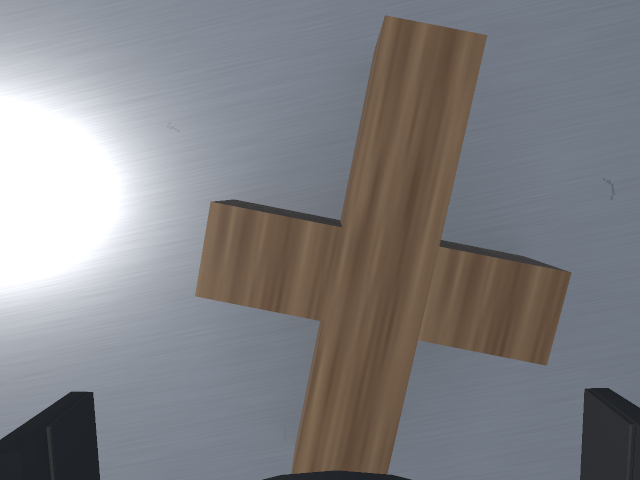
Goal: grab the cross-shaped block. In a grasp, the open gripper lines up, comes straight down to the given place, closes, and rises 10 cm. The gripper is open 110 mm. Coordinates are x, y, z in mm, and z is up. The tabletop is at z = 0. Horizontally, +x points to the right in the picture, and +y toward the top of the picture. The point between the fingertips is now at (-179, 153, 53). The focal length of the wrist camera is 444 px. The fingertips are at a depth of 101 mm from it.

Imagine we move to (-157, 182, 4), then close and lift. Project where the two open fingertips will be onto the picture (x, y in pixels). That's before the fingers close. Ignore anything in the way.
(233, 275) and (571, 270)

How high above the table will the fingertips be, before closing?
4 mm

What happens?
A finger hits the cross-shaped block on the way in.
